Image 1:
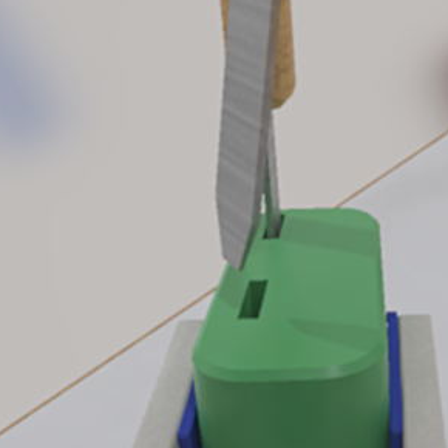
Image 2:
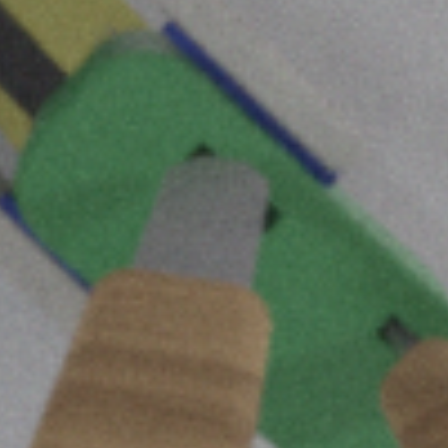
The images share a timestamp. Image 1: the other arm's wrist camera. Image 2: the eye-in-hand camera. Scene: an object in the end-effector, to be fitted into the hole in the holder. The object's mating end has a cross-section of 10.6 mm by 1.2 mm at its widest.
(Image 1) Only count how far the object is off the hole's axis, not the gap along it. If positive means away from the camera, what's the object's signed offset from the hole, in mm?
-3 mm

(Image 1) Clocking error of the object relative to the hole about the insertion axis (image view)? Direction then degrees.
CCW 34.7 deg

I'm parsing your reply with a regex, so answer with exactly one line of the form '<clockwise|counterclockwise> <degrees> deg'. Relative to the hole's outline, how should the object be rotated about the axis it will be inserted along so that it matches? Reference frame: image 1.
clockwise 34.7 deg

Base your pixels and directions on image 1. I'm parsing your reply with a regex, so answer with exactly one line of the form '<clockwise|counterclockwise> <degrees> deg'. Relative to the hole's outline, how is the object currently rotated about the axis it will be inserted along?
counterclockwise 34.7 deg

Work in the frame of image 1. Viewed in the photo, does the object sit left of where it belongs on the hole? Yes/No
Yes

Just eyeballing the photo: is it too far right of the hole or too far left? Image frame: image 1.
It's too far left.

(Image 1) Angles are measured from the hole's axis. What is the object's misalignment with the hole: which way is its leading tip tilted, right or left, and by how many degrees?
Left, 9.3 degrees

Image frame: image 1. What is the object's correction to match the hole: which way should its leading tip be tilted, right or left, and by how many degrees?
Right, 9.3 degrees
